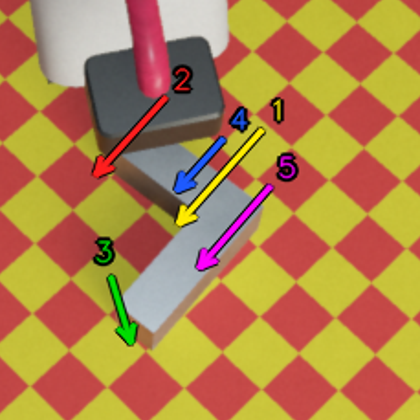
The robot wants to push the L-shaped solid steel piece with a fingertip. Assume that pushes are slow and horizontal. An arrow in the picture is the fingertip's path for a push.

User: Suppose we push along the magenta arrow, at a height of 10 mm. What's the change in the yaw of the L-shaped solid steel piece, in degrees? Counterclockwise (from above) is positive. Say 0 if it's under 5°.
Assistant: -34
